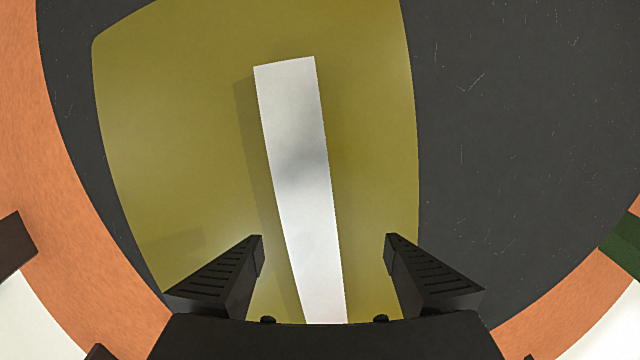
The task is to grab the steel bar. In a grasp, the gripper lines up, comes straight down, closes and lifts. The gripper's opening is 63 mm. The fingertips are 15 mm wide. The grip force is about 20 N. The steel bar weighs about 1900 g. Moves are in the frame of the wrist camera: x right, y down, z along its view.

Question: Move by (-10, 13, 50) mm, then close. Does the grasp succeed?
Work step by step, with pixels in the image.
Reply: Open fingertips: (265, 245) and (352, 245)
Their height above the table: 32 mm
Way in: clear.
Between the pads: nothing. They close 7 mm short of it.
Answer: No

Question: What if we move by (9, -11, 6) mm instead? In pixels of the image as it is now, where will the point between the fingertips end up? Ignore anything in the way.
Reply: (340, 224)

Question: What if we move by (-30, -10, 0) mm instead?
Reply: (265, 227)
